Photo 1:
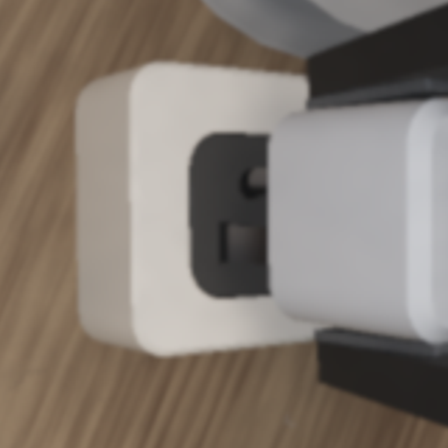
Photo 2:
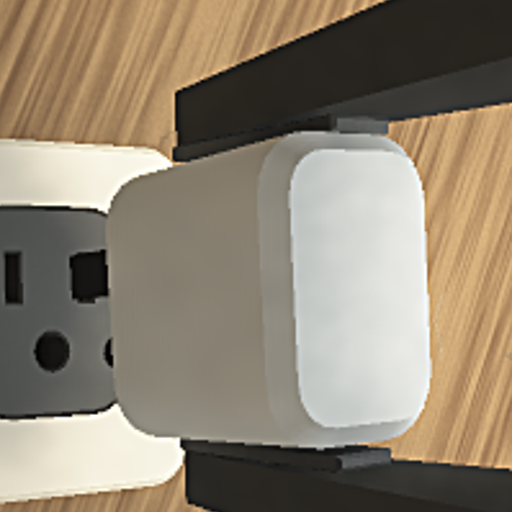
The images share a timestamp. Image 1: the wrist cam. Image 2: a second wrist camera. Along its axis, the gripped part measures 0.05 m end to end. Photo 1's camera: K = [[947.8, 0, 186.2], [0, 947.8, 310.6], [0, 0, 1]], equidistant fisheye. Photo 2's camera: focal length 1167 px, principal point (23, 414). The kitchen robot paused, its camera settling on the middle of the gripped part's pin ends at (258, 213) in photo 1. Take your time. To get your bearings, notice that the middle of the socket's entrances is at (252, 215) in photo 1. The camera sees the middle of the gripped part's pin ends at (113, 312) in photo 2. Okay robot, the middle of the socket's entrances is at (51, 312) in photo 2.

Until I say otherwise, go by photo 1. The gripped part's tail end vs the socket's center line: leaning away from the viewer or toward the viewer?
Away
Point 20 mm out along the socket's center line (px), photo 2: (128, 307)
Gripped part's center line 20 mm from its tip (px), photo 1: (334, 215)
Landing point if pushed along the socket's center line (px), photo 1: (230, 213)

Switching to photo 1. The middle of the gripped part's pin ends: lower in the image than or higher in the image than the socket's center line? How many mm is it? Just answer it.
0.4 mm higher
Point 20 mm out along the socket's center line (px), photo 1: (321, 215)

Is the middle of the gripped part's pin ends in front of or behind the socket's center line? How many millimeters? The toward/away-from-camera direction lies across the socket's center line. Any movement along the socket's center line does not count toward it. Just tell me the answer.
5.3 mm in front

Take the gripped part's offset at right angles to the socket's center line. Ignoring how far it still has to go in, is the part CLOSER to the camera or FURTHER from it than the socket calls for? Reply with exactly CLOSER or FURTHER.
CLOSER
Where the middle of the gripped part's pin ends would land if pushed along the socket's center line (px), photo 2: (80, 314)
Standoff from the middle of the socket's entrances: 8.8 mm
